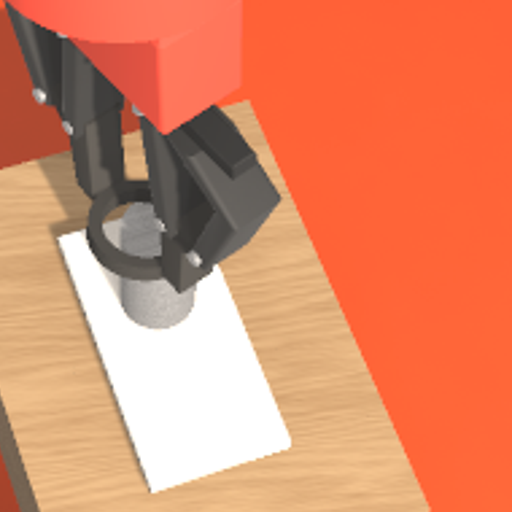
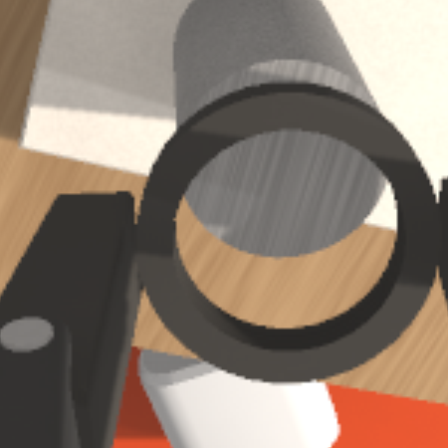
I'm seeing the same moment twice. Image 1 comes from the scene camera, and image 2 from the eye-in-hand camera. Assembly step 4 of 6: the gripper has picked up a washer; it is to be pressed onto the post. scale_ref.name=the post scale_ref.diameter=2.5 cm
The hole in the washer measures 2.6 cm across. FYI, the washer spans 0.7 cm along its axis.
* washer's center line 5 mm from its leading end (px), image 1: (143, 226)
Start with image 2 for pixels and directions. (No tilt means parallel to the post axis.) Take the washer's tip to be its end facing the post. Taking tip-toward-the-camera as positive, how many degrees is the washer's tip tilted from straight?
-9 degrees
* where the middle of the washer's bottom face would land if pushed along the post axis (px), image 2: (284, 215)
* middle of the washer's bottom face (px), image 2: (286, 225)
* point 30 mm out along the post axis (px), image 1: (162, 179)
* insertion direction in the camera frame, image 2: [-0.09, -0.38, 0.92]
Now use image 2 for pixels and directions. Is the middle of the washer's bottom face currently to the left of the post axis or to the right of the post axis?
left
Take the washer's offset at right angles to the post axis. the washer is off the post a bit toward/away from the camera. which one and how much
away, 6.7 mm
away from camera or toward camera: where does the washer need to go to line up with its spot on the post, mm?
toward camera, 6.7 mm
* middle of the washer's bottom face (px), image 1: (142, 236)
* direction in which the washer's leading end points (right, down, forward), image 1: [-0.14, 0.62, 0.77]
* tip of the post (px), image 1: (160, 229)
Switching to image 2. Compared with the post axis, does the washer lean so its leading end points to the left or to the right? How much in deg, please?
right, 1°
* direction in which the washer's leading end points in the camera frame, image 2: [-0.03, -0.25, 0.97]
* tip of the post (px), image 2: (285, 162)
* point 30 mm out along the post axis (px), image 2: (318, 286)
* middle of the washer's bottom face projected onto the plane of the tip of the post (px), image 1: (141, 240)
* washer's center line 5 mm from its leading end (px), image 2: (288, 239)
